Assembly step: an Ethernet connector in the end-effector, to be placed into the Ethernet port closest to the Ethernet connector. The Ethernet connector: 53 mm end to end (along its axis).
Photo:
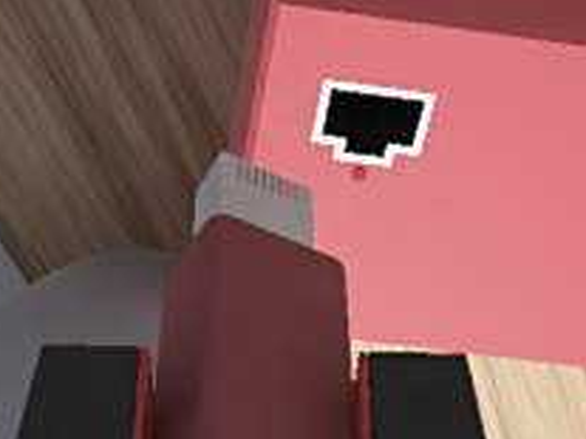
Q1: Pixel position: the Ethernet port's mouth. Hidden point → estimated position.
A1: (372, 118)
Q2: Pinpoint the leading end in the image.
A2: (254, 188)
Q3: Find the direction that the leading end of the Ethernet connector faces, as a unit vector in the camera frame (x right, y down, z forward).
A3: [0.01, -0.70, 0.72]
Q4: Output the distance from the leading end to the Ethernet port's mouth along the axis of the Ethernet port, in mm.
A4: 19 mm
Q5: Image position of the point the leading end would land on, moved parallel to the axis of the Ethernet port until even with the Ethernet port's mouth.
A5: (255, 103)
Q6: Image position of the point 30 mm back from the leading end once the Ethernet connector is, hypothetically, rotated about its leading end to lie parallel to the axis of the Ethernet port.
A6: (251, 368)
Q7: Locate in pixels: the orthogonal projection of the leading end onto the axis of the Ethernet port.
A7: (382, 204)
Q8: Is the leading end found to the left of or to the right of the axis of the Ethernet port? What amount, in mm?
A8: left, 15 mm
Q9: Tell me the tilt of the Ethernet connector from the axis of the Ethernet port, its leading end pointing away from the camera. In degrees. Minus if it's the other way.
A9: -3
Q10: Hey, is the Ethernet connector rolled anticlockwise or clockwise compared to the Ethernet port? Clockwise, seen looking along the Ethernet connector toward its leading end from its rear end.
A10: clockwise
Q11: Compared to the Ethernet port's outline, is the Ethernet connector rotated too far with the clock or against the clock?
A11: with
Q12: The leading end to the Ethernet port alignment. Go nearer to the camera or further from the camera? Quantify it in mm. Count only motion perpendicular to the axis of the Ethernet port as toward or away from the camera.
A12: further, 3 mm
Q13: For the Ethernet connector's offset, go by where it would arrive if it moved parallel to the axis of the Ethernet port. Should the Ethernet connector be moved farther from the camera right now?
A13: Yes
